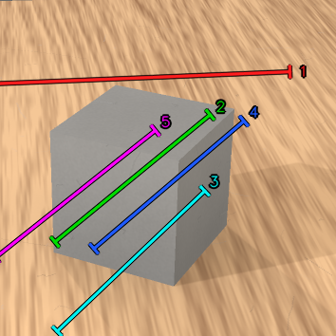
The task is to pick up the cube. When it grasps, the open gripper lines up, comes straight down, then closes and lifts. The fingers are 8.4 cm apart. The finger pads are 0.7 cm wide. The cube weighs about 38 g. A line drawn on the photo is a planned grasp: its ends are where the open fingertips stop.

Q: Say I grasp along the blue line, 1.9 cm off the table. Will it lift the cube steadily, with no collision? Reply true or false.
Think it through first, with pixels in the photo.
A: Open fingertips: [93, 248] and [243, 121]
Way in: clear.
The fingers overlap it by 1.6 cm from their tips.
Width at the pads: 3.4 cm
Once gripped, the pads press on it head-on.
Weight: about 38 g
Center of mass: [143, 181], 0.9 cm horizontally from the middle of where it's gripped
The pads can hold that.
Answer: true
